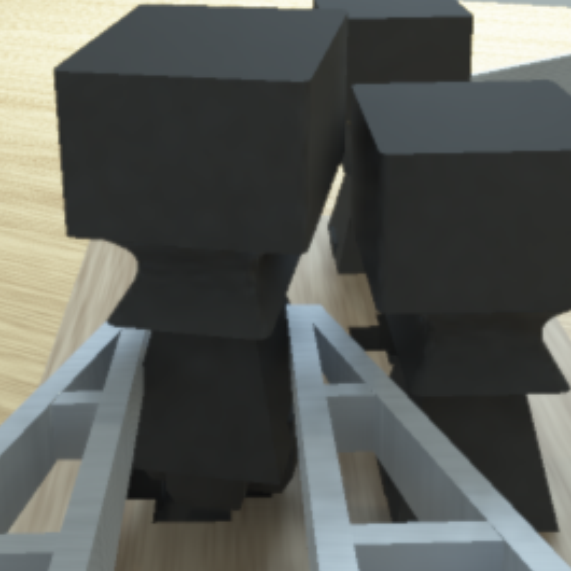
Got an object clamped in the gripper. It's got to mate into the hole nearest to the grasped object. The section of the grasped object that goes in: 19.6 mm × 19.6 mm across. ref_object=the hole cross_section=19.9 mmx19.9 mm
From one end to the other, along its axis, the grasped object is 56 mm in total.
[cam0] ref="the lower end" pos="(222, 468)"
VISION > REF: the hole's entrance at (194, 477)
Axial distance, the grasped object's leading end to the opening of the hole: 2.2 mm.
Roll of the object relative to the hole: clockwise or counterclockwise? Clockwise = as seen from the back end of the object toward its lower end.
clockwise

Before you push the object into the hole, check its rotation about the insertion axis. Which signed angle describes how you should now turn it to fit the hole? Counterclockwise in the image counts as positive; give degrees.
+12°

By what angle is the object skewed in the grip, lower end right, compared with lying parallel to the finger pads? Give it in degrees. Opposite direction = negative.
-1

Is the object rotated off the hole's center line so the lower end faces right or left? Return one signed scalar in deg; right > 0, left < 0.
0

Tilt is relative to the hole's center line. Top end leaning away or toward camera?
toward

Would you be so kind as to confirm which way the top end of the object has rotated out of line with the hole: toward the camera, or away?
Toward

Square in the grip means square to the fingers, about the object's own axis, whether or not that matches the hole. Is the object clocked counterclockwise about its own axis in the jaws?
no

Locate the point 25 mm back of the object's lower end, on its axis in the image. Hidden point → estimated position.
(218, 292)

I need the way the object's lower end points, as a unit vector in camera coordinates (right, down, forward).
[0.01, 0.91, 0.41]

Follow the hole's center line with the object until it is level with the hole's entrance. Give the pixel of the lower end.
(223, 482)
